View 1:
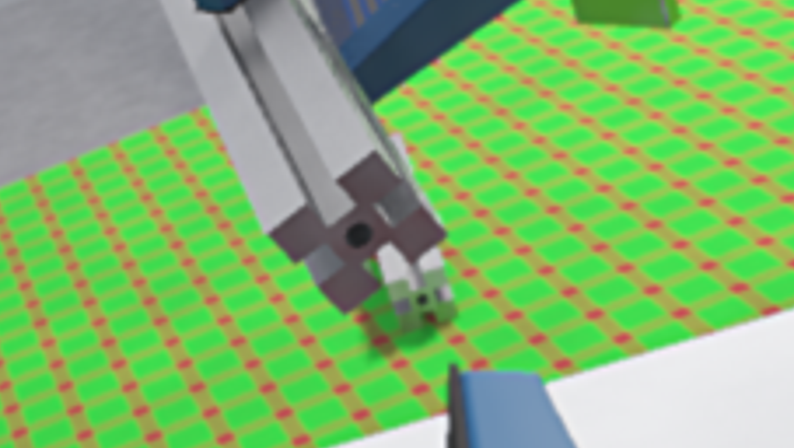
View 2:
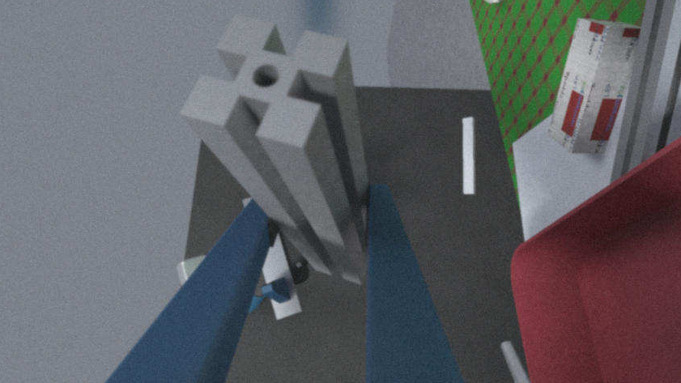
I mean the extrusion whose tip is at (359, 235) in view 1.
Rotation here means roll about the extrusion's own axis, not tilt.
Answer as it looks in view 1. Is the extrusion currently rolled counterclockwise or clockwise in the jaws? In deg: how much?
18° counterclockwise
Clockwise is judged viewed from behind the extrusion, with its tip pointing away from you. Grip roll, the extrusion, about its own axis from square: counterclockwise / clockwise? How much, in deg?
18° clockwise
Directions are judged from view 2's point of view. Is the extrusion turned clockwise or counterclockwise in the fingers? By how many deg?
18° clockwise
